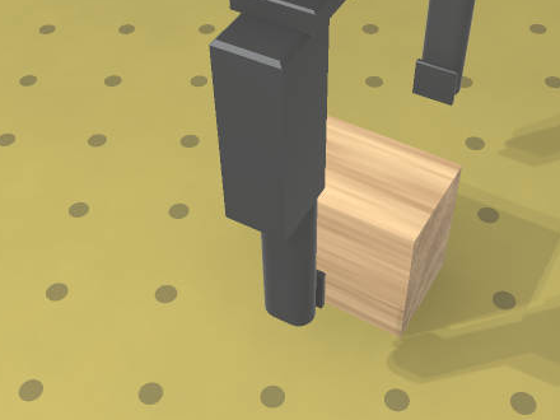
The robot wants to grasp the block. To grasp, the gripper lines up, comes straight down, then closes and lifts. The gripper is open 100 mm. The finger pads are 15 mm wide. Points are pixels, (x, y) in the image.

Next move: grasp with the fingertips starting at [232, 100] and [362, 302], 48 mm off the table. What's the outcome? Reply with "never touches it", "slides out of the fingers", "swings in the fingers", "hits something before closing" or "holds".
slides out of the fingers
